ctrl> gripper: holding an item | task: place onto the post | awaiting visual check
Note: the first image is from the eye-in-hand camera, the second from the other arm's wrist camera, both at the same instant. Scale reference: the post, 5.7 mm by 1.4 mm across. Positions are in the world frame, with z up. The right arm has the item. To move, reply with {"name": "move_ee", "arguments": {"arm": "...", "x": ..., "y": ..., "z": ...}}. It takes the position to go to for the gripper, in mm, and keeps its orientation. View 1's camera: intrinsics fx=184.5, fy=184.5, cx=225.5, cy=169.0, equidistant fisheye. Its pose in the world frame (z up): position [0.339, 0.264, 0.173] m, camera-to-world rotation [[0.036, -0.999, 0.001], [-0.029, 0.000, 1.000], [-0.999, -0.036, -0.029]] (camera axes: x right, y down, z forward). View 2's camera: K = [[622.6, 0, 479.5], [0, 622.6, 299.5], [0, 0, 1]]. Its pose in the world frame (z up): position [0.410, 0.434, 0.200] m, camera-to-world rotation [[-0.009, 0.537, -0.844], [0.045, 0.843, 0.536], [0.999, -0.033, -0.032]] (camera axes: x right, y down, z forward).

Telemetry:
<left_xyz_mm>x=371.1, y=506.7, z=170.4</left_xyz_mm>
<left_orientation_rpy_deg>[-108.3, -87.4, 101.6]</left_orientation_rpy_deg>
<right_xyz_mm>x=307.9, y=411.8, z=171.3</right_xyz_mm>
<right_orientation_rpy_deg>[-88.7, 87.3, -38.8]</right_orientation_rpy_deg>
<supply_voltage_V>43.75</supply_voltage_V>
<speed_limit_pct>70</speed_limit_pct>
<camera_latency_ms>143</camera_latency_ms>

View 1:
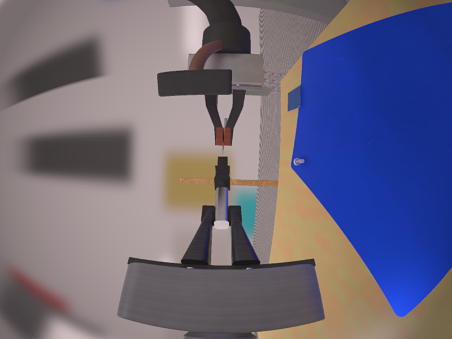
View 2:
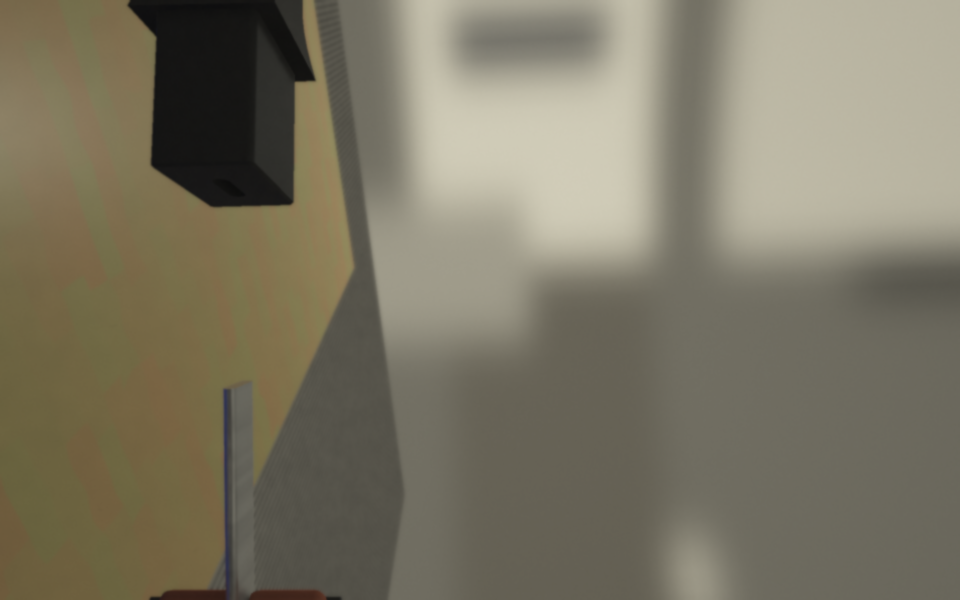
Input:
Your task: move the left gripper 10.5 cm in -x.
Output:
{"name": "move_ee", "arguments": {"arm": "left", "x": 266.1, "y": 506.7, "z": 170.4}}

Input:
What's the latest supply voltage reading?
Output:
43.75 V

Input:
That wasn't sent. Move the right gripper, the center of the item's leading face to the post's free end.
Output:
{"name": "move_ee", "arguments": {"arm": "right", "x": 319.4, "y": 429.6, "z": 171.7}}
